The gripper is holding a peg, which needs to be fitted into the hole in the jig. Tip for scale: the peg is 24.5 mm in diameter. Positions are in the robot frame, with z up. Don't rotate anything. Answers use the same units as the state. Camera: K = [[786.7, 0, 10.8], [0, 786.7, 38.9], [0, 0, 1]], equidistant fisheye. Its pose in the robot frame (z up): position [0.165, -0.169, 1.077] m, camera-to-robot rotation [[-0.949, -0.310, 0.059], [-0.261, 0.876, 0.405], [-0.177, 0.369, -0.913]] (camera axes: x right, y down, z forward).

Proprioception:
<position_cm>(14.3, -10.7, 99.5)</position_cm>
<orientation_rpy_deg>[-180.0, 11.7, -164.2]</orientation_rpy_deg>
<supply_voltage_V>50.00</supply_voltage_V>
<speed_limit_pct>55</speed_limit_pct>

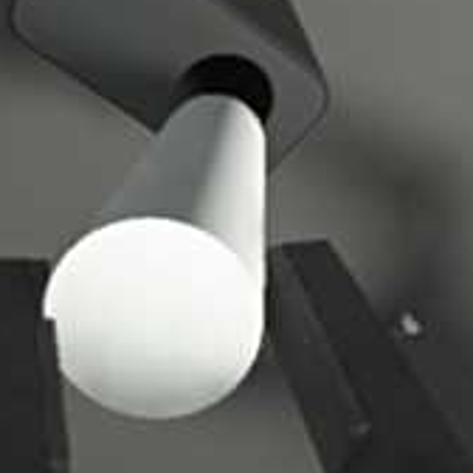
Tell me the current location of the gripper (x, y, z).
(14.3, -10.7, 99.5)
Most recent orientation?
[-180.0, 11.7, -164.2]
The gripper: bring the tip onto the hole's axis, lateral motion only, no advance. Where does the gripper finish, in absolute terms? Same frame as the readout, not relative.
(13.9, -10.8, 99.5)
